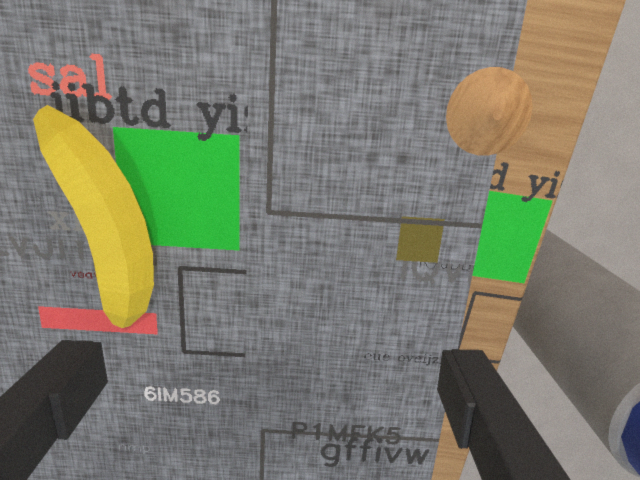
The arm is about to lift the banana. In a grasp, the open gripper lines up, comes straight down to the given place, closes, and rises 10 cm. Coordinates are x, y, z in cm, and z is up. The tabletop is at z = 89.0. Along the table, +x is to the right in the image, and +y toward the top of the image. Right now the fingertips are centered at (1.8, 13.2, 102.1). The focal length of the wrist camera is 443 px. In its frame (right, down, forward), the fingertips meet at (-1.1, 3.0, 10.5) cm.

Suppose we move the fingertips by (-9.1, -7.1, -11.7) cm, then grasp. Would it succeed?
No.
